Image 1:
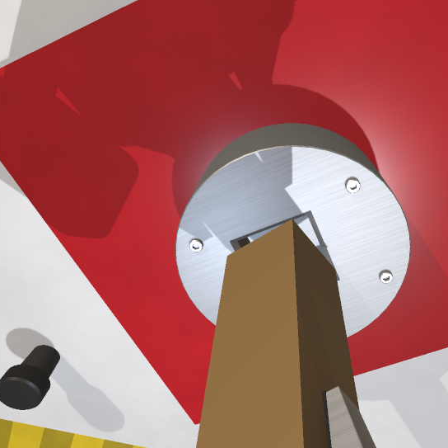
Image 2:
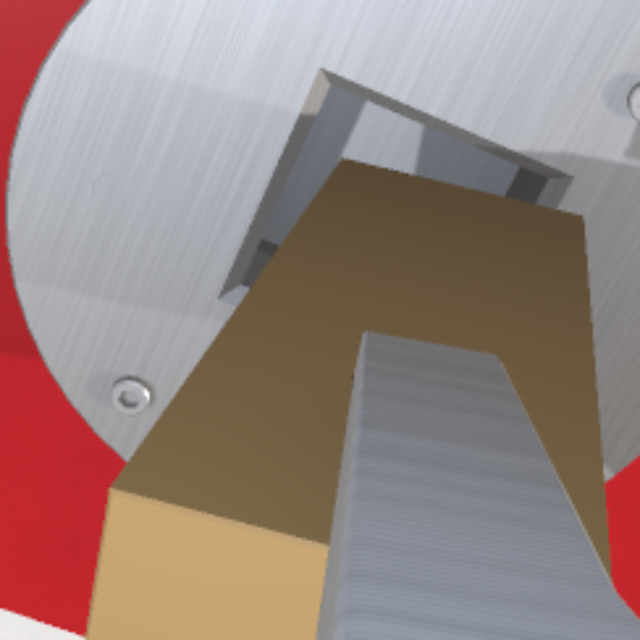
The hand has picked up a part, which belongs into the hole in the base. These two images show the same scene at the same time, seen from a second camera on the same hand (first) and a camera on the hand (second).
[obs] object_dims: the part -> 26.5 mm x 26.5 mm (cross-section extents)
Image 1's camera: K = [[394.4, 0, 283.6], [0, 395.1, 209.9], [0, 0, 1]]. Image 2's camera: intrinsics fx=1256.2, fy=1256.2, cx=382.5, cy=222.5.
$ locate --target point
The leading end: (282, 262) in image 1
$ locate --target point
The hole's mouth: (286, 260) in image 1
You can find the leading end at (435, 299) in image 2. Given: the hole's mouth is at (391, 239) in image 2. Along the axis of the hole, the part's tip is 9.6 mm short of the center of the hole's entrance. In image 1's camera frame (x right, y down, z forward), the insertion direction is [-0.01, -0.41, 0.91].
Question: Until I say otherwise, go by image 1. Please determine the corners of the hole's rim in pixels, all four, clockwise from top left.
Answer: (236, 243), (307, 217), (333, 277), (266, 300)

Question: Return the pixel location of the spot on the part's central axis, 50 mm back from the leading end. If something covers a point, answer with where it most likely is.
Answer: (283, 404)

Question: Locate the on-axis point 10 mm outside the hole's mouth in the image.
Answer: (286, 276)

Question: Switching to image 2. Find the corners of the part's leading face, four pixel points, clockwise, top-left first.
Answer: (342, 157), (583, 215), (523, 434), (296, 377)

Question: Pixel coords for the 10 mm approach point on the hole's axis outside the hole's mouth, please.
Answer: (391, 277)

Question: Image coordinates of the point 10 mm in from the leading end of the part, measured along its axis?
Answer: (426, 331)

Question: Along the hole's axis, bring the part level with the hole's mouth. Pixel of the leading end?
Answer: (432, 261)

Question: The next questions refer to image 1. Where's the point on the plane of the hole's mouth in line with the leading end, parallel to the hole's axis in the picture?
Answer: (281, 248)

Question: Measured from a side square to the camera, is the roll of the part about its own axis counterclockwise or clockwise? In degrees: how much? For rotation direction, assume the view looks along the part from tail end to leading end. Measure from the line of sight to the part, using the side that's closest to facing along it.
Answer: Counterclockwise, 35 degrees

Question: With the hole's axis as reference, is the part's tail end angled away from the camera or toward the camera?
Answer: Away

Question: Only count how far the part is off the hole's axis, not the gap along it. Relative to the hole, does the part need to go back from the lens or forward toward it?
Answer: Back from the lens, 5.4 mm.

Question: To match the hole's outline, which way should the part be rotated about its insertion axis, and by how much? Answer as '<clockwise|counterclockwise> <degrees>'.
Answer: clockwise 12

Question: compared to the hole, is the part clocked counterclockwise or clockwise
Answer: counterclockwise
